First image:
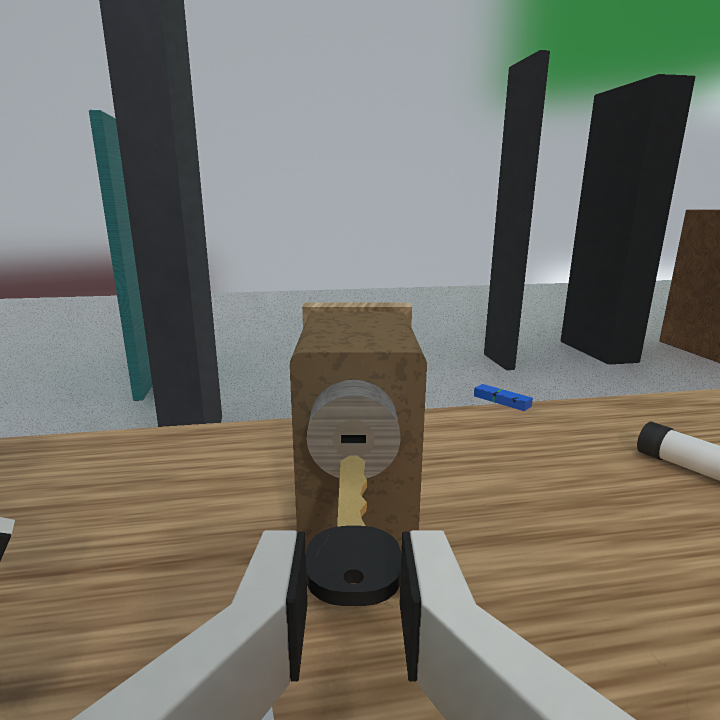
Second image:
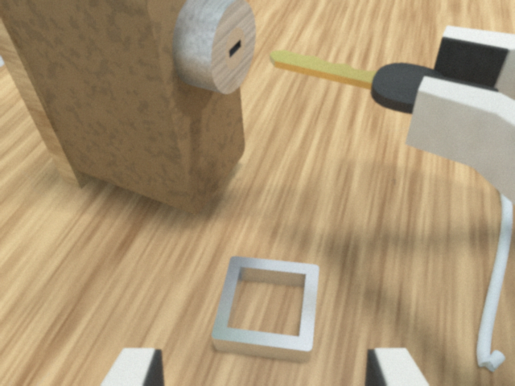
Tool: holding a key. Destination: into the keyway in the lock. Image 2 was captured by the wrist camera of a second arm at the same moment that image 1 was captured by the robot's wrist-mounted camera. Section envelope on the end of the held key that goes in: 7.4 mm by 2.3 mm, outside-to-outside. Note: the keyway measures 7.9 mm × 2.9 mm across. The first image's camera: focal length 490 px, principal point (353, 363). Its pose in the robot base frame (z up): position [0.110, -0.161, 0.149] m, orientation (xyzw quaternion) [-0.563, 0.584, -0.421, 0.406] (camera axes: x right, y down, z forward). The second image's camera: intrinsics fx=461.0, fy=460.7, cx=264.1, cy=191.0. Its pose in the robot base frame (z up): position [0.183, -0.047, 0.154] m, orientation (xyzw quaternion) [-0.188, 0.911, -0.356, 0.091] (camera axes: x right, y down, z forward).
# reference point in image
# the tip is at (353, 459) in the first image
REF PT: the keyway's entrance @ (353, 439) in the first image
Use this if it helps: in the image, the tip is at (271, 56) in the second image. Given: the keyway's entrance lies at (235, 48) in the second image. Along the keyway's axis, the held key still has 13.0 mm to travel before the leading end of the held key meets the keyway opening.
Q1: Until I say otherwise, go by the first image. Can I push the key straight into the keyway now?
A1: Yes. It's lined up and straight, so guide it straight in.

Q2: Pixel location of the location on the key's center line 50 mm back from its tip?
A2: (353, 588)

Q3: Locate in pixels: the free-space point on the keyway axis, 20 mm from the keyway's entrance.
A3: (353, 472)

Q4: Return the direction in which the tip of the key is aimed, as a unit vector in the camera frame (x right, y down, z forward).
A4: [0.00, -0.31, 0.95]

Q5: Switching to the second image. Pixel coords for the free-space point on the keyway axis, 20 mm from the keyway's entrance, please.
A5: (291, 61)

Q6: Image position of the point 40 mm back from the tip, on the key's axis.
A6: (397, 85)

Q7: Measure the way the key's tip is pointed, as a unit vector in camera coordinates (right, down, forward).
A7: [-0.90, -0.30, 0.32]

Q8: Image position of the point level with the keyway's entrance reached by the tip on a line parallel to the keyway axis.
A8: (235, 47)

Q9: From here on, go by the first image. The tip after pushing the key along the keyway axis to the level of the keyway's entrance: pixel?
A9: (353, 438)
